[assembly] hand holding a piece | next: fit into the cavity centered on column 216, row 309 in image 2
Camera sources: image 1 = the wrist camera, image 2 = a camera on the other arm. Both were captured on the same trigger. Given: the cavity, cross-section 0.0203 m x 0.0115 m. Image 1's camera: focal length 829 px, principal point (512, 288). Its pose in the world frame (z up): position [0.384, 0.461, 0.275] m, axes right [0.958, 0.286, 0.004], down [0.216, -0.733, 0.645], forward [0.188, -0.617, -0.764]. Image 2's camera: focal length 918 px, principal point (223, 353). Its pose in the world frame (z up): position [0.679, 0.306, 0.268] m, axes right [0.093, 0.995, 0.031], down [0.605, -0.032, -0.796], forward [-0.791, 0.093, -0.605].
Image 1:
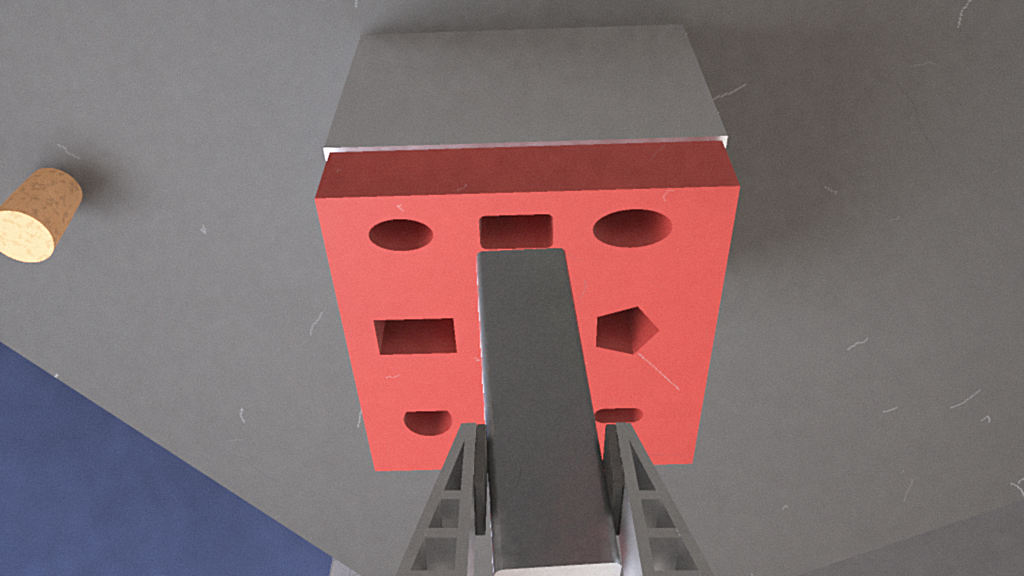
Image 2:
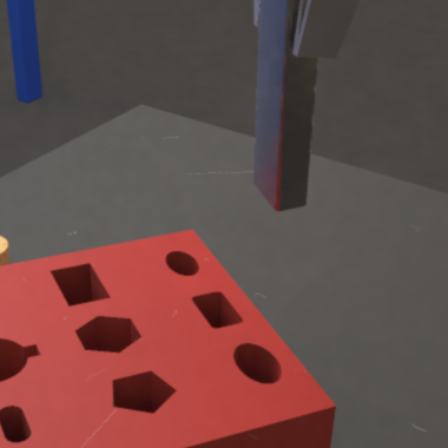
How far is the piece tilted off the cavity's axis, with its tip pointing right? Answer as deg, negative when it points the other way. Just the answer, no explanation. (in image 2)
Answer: 1

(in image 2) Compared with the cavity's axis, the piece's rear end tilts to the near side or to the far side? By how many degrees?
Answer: near side, 4°

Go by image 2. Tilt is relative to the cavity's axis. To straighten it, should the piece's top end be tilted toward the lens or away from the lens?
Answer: Away from the lens, 4 degrees.

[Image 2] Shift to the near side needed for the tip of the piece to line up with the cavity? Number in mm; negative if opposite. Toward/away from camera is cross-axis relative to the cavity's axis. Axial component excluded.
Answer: 7.9

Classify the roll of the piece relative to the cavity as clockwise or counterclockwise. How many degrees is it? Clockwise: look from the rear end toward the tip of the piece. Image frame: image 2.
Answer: clockwise, 2°

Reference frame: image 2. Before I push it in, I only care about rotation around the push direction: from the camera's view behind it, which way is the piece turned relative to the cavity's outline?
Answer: Clockwise

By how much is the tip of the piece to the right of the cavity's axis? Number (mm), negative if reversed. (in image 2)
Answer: 18.4

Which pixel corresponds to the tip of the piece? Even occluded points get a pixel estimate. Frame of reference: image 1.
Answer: (520, 267)

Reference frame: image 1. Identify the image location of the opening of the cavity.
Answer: (516, 232)

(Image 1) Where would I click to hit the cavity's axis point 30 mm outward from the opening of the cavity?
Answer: (517, 304)

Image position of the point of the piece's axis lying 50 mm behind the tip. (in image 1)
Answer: (542, 454)

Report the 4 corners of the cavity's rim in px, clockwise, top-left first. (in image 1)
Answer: (478, 215), (553, 213), (553, 247), (480, 249)

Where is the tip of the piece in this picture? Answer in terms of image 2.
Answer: (279, 193)

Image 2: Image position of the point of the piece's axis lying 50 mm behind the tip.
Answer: (288, 40)

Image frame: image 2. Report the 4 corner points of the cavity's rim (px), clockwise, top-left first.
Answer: (189, 297), (220, 290), (245, 322), (213, 329)

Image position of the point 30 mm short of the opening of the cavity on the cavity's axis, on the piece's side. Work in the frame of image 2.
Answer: (219, 231)

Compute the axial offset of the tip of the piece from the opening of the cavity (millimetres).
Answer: 40.6 mm

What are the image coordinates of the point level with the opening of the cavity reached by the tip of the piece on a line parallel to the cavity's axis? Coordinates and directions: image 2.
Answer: (271, 299)

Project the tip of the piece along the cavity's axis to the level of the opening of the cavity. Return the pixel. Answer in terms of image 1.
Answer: (518, 169)
